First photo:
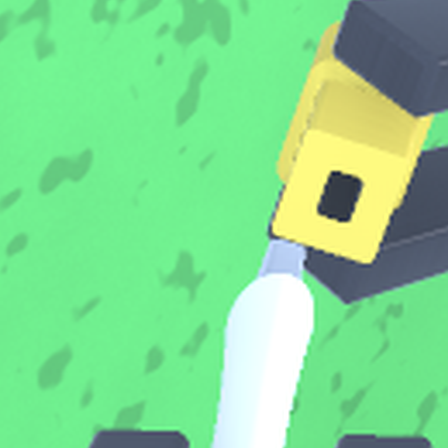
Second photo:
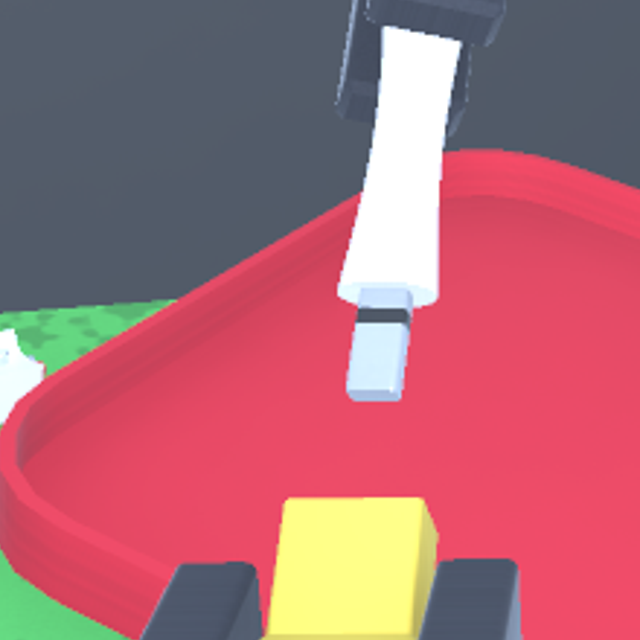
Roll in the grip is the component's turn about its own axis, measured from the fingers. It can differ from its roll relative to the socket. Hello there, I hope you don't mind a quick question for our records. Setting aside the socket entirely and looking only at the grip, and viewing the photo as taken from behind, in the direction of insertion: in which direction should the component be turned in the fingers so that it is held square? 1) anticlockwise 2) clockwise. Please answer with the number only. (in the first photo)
1
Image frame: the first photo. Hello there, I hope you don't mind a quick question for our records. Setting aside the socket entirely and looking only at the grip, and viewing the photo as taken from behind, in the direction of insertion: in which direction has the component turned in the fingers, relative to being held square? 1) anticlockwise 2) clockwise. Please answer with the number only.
2
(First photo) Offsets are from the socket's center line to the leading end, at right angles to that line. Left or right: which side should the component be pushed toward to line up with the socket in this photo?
right
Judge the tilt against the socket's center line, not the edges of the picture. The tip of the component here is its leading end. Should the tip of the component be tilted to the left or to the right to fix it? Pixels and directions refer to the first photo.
The tip should be tilted to the right.
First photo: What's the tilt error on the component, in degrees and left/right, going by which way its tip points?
3° left
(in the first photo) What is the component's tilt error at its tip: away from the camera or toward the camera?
The tip is off by 2° away from the camera.
